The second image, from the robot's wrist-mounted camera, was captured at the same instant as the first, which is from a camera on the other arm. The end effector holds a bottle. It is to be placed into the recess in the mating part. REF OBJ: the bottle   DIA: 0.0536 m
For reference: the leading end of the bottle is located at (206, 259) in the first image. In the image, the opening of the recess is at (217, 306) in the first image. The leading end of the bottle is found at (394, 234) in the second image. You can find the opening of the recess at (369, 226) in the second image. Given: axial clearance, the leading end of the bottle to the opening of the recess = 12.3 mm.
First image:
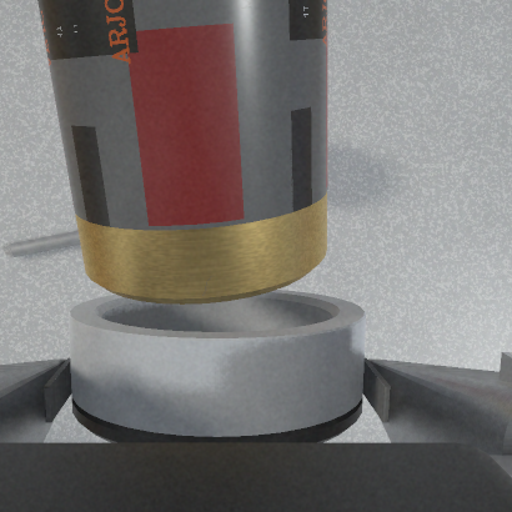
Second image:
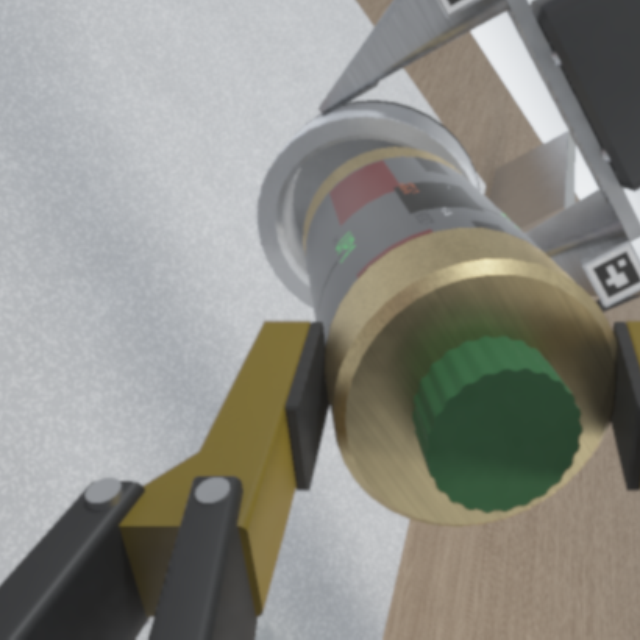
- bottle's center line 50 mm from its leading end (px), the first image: (185, 12)
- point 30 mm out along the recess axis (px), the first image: (217, 181)
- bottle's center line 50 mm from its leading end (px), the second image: (428, 298)
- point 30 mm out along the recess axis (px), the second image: (356, 264)
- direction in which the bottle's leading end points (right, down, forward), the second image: [-0.25, -0.28, 0.93]
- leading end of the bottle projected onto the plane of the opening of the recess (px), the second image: (397, 219)
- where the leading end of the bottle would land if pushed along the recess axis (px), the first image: (206, 313)

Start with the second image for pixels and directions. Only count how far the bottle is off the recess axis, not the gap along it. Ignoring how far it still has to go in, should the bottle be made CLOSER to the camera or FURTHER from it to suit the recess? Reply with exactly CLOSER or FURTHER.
FURTHER

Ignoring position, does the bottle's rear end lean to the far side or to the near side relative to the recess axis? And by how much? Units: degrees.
near side, 8 degrees

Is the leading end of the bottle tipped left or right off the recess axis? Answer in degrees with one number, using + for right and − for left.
-13

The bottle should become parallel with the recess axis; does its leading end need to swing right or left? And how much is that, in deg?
right, 13 degrees

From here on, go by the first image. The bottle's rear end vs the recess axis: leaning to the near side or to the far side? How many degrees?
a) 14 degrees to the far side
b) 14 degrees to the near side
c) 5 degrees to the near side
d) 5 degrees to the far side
b

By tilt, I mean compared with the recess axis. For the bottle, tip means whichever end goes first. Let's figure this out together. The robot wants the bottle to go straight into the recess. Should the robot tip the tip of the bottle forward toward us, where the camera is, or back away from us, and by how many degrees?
Forward toward us, 14 degrees.
